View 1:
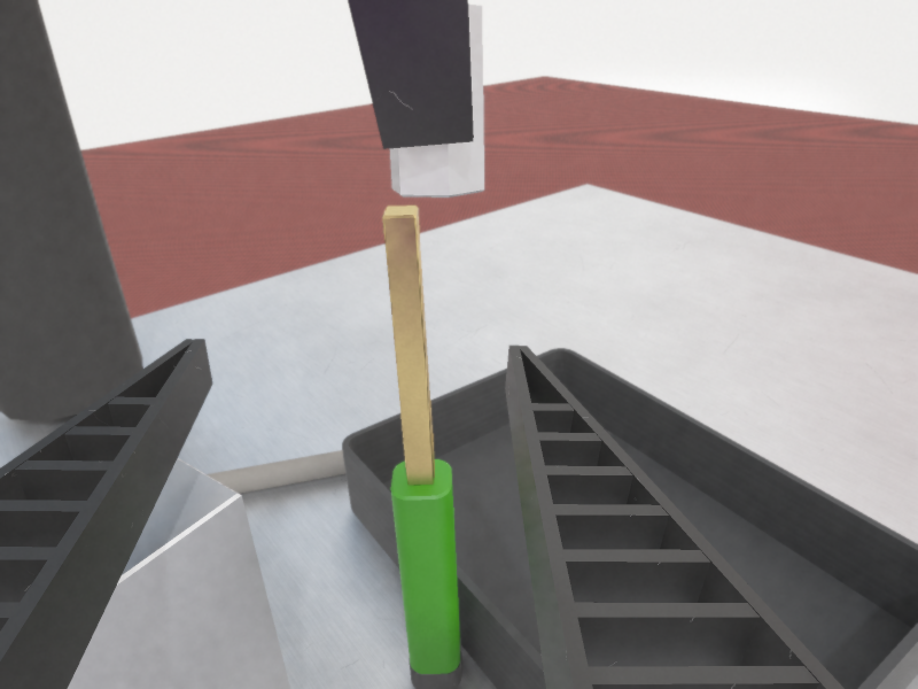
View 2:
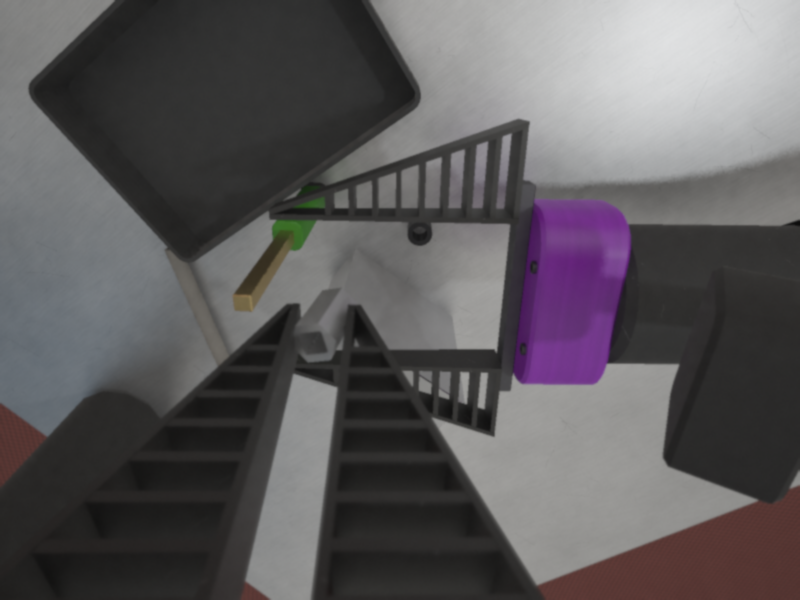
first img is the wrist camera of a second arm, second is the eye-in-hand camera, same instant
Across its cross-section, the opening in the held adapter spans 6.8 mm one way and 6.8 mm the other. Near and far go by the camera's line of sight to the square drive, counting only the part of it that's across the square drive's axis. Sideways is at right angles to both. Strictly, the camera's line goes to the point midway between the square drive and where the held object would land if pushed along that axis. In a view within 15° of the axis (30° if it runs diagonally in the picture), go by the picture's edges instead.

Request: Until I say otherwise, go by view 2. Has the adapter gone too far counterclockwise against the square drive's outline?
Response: Yes
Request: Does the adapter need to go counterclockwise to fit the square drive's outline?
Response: No
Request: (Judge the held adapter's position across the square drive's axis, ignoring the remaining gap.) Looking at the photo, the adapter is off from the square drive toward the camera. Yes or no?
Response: Yes
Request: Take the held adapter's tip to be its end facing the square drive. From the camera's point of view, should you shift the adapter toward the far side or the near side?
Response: The far side
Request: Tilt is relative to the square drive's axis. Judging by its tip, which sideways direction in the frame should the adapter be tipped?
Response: Left
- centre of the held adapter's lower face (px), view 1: (437, 191)
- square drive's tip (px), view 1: (400, 210)
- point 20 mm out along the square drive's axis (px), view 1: (391, 101)
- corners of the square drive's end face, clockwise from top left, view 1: (387, 206), (415, 205), (413, 214), (384, 215)
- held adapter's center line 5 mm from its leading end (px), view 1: (436, 153)
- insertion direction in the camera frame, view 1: [0.03, 0.87, 0.49]
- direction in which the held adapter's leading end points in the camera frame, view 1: [0.02, 0.94, 0.35]
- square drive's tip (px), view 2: (242, 303)
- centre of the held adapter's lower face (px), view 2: (337, 304)
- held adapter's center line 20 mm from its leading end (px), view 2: (316, 338)
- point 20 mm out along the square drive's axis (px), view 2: (221, 335)
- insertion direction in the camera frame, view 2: [0.02, -0.46, 0.89]
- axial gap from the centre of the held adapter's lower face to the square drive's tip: 14 mm
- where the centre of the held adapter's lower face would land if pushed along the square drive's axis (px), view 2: (343, 285)
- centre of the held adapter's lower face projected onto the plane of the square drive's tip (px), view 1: (442, 284)
